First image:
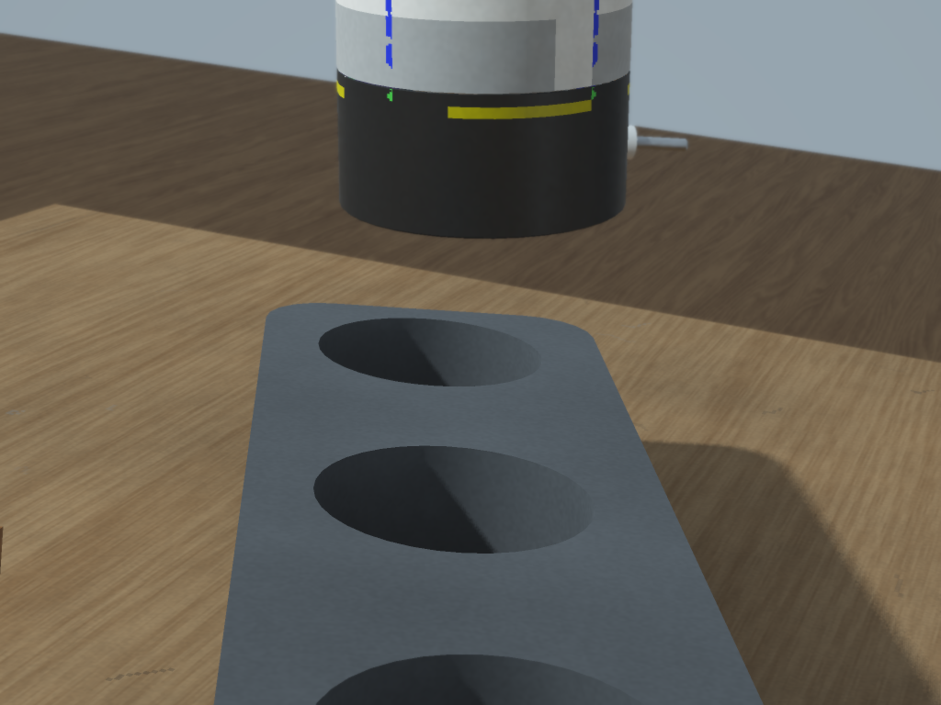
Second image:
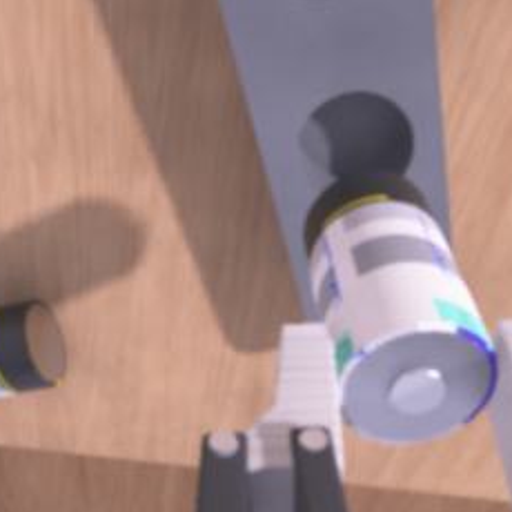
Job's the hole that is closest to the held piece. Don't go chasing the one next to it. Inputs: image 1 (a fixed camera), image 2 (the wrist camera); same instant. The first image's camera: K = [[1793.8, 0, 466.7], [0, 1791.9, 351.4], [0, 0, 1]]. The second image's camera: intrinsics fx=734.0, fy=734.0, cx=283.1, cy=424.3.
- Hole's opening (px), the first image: [454, 495]
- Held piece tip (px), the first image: [482, 202]
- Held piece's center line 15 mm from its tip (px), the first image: [483, 73]
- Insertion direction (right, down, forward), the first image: [-0.09, 0.95, 0.29]
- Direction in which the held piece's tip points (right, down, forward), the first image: [0.00, 0.94, 0.33]
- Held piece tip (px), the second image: [366, 229]
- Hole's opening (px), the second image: [355, 150]
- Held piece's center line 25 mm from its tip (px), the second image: [384, 285]
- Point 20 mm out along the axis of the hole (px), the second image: [361, 187]
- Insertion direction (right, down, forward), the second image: [-0.01, -0.74, 0.67]
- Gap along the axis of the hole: 35 mm
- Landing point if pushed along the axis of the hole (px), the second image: [355, 160]
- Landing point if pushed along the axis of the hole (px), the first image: [456, 486]
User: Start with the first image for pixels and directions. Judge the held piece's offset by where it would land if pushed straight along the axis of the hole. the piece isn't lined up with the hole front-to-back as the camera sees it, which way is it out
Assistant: back, away from the camera
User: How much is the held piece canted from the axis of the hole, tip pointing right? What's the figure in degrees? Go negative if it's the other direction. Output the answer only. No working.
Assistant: 5
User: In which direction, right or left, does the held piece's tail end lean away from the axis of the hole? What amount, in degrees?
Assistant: 5° left
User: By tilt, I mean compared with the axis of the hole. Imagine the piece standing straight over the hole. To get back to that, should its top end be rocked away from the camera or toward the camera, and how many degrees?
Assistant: Away from the camera, 2 degrees.
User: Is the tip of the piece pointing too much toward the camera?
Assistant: No
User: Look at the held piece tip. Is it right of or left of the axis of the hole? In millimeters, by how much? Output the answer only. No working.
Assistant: 0 mm
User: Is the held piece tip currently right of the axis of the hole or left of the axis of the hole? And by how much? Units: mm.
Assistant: 0 mm
